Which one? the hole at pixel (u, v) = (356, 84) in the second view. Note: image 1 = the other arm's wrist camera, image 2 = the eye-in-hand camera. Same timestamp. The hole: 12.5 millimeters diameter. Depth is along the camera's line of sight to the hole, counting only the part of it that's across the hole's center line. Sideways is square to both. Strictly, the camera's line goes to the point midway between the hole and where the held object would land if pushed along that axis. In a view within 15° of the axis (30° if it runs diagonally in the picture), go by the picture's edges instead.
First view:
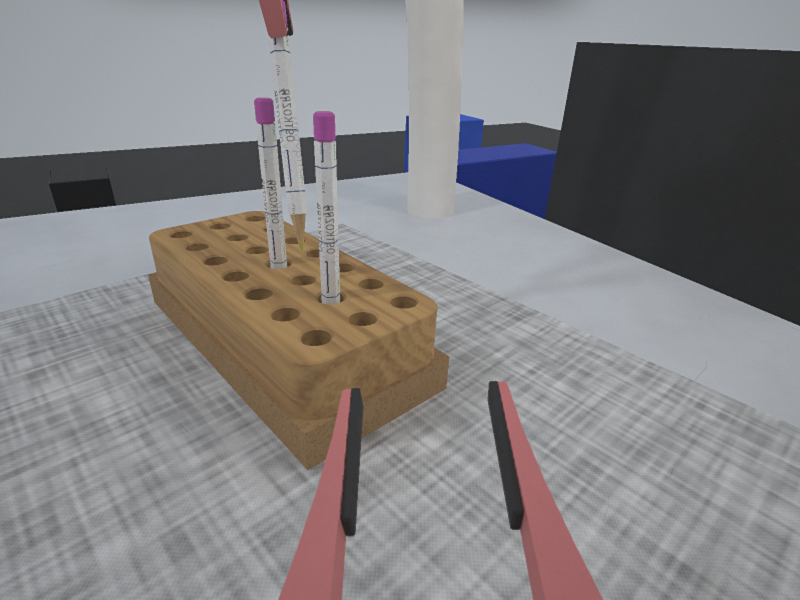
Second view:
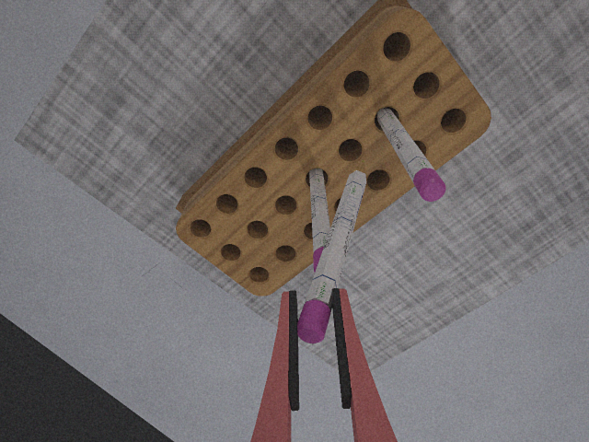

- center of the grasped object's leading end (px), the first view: (302, 251)
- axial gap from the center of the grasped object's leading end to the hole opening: 16.4 mm
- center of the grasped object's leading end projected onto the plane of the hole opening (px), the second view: (359, 148)
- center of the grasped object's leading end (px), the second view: (363, 160)
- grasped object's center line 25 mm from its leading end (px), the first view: (296, 197)
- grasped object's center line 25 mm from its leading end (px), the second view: (355, 186)
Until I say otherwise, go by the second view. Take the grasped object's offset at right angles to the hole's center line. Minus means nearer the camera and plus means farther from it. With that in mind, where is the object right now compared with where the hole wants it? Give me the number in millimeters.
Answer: +30.4 mm
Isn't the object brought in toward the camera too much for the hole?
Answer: No
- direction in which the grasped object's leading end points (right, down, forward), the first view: [0.06, 0.97, 0.22]
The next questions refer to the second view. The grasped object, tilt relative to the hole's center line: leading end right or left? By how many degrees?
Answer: 17° right
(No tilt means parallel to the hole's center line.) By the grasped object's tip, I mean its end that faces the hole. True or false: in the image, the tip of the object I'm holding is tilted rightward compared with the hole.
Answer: True
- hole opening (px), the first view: (370, 282)
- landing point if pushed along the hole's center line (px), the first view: (304, 282)
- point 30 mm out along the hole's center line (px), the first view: (371, 224)
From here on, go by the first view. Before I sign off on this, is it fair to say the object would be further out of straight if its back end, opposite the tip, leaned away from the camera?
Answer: Yes
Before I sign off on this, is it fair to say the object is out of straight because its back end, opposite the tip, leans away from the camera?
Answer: Yes
